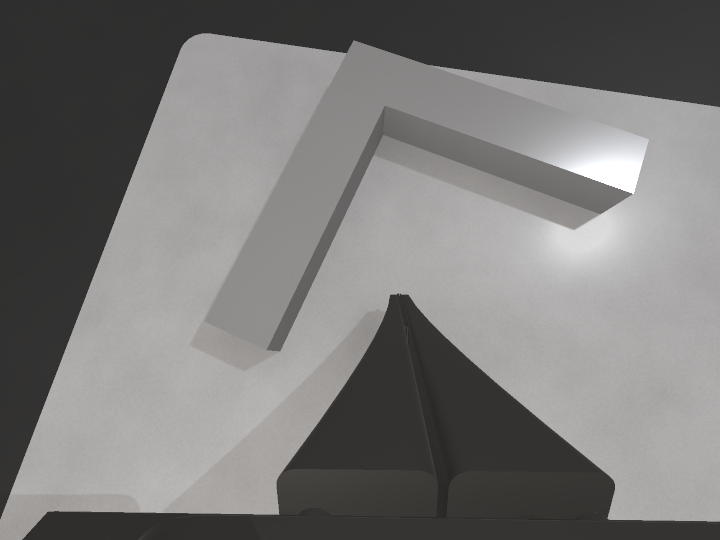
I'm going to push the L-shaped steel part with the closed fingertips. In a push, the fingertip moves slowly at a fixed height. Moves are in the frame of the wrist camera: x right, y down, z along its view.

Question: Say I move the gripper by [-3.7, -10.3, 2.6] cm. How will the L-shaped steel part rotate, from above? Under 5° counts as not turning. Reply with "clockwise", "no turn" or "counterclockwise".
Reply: clockwise
